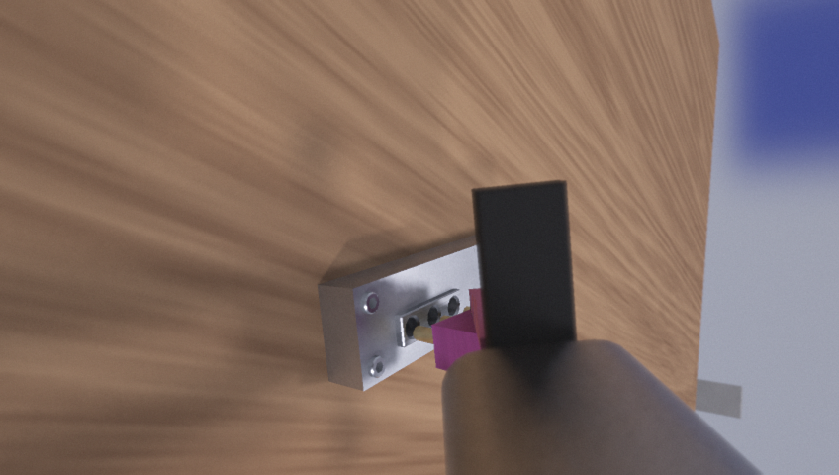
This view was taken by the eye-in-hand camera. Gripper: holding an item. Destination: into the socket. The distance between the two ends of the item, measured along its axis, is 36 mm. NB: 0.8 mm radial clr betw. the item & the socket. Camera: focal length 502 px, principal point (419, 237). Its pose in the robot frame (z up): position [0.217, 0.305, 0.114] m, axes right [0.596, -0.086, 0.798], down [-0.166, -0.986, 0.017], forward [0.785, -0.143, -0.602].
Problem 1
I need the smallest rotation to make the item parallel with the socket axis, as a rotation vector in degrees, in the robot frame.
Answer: [1, 8, 0]
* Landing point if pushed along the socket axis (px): (435, 321)
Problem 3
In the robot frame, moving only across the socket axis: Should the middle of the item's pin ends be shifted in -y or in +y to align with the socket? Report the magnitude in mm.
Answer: 2 mm +y
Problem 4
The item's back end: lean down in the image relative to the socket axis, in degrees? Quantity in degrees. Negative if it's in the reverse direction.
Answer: 1.8
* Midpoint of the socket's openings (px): (434, 316)
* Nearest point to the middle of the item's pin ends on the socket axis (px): (443, 317)
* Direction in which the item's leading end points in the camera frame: [-0.70, -0.02, 0.71]
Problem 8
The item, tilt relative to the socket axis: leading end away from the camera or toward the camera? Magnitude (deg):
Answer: 8.2° away
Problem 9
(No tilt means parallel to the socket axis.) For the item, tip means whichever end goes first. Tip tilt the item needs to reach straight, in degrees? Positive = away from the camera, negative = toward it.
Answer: -8.2°
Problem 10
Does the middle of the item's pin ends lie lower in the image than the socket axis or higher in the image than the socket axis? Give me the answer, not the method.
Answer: Lower
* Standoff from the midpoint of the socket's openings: 4 mm
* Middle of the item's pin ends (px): (443, 322)
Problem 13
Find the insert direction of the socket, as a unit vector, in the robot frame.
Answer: [0.00, 0.00, -1.00]
